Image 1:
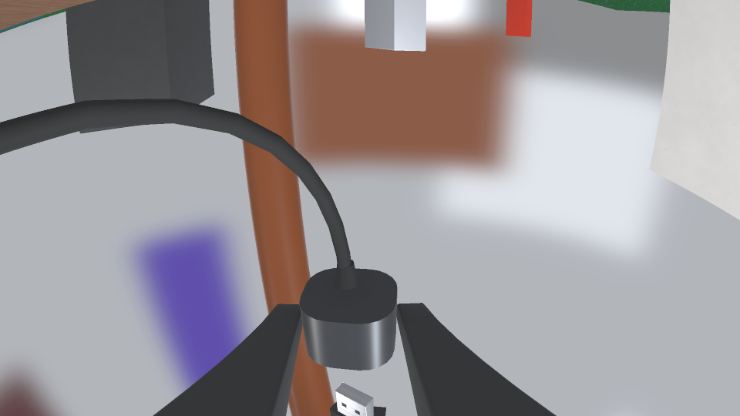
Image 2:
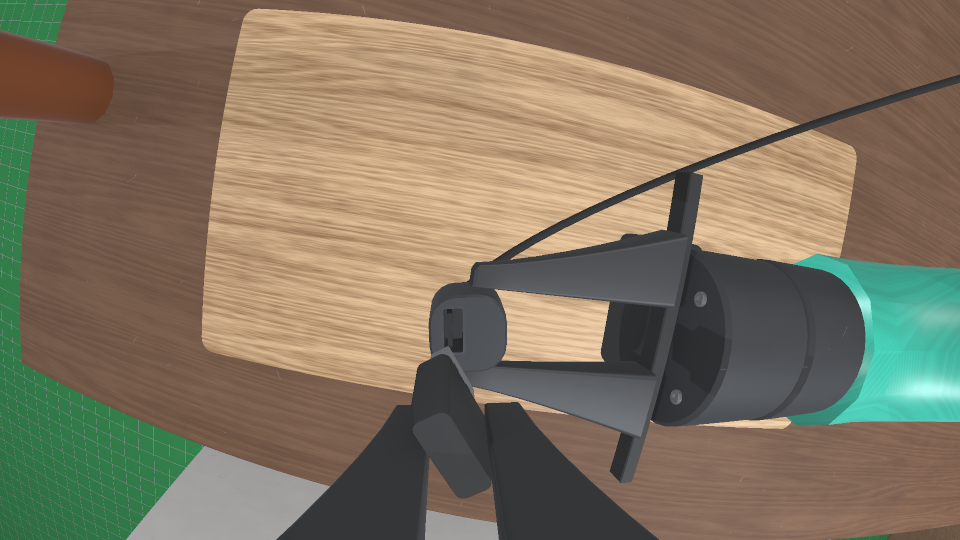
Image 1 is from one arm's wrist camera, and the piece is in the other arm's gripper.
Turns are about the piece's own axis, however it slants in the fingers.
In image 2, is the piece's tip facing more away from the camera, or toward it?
Away
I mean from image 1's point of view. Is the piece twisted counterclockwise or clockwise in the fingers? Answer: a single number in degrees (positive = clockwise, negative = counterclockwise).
26.8
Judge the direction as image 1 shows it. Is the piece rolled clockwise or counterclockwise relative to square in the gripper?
Clockwise
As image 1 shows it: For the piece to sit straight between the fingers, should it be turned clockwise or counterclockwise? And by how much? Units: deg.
26.8° counterclockwise
